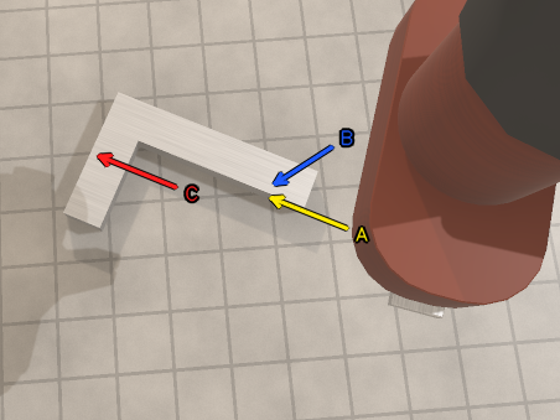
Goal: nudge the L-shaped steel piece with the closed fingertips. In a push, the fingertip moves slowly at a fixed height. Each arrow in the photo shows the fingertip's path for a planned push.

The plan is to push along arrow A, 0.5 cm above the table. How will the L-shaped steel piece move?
It slides along with almost no turn.
